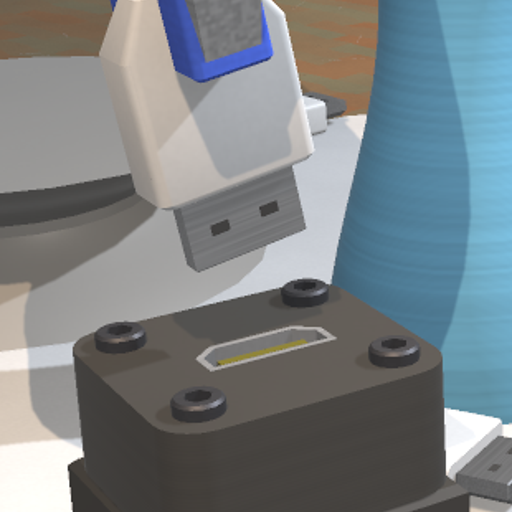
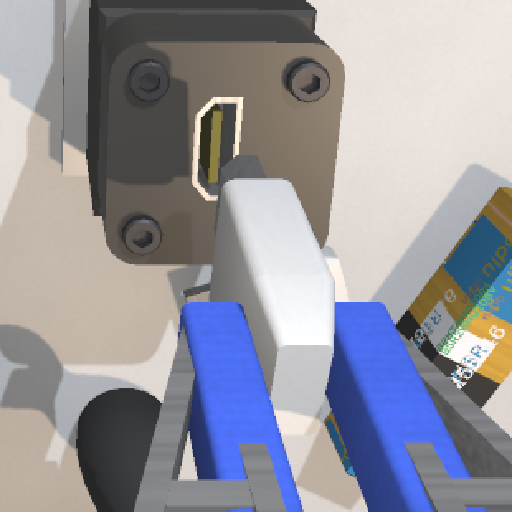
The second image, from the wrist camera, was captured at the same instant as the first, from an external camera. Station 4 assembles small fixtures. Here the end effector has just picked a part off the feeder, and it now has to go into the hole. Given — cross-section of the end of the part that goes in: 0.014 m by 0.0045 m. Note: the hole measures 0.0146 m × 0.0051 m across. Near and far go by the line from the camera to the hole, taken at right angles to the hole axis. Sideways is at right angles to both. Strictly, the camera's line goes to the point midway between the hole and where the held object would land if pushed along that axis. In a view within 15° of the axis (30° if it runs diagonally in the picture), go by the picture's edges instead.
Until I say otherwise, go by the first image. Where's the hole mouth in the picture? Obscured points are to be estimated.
[262, 345]

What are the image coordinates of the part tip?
[244, 246]

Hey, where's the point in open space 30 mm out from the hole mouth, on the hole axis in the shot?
[246, 100]

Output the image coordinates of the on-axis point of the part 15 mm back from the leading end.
[215, 126]

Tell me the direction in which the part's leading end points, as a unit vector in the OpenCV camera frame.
[0.14, 0.90, 0.40]

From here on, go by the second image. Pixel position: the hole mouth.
[216, 149]

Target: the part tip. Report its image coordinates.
[233, 198]

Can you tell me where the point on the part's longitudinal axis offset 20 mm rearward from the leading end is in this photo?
[269, 305]

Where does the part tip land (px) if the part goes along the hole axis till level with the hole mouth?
[215, 158]

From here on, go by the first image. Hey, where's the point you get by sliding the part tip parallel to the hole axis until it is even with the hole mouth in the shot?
[251, 348]

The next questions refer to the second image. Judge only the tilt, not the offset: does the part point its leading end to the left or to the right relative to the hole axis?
right

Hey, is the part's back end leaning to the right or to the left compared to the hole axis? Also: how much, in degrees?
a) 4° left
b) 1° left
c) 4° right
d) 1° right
a

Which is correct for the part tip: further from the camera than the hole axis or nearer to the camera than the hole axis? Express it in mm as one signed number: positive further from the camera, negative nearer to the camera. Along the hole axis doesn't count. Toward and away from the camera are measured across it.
1.2

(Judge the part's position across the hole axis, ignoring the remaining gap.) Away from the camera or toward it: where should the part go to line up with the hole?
Toward it

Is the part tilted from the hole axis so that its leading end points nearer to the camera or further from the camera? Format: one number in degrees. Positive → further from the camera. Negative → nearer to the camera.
-9

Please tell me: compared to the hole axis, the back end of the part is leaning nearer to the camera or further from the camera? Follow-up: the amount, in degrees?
9° further

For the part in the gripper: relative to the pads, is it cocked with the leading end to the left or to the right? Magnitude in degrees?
0°

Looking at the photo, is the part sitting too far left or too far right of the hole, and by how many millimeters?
Too far left, 0.7 mm

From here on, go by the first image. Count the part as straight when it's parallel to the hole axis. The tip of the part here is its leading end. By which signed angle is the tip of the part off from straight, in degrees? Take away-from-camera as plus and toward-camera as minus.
+4°
